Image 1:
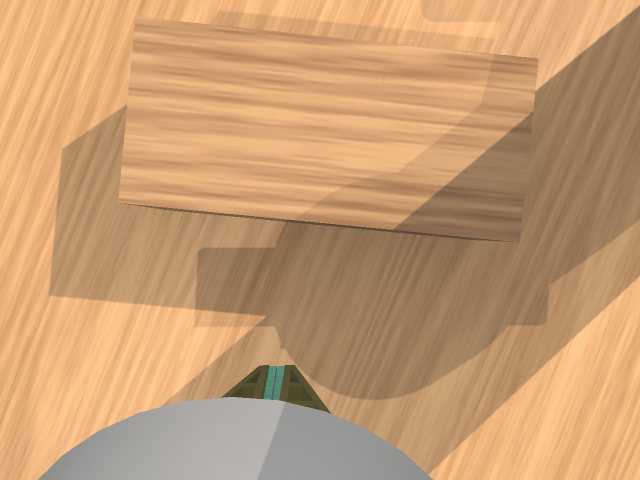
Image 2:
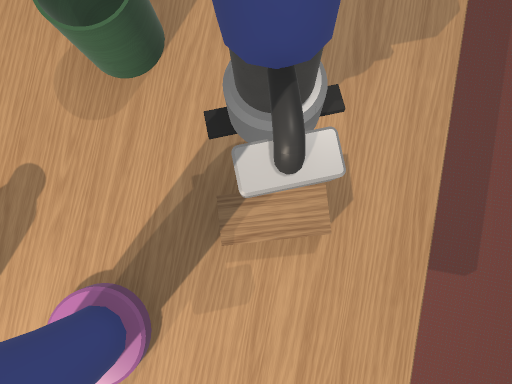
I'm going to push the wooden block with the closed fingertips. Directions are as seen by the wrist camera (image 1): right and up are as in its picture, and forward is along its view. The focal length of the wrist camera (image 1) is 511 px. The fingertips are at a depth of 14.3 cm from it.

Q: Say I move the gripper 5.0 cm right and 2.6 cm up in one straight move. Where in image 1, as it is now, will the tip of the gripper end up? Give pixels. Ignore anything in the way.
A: (454, 282)

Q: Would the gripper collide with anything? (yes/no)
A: no

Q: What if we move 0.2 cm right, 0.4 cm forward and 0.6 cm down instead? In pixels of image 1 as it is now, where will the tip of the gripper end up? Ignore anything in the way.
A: (285, 390)

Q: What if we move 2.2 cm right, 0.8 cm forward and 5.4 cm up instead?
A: (352, 182)
